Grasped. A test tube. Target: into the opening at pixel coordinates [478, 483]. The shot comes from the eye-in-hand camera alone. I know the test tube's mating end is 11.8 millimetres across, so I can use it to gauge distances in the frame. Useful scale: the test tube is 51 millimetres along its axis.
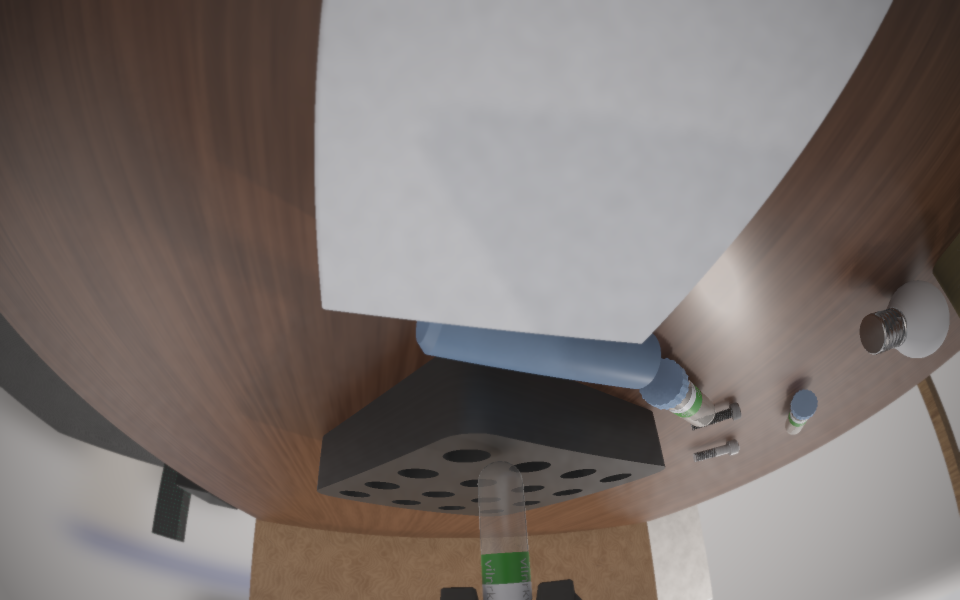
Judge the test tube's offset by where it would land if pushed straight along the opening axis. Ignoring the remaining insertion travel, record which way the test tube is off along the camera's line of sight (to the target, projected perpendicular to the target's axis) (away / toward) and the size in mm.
Toward, 32.1 mm

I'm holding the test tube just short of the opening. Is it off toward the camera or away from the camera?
It's off toward the camera.

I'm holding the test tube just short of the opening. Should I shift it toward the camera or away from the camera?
I should shift it away from the camera.

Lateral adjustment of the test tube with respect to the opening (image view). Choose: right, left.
Left
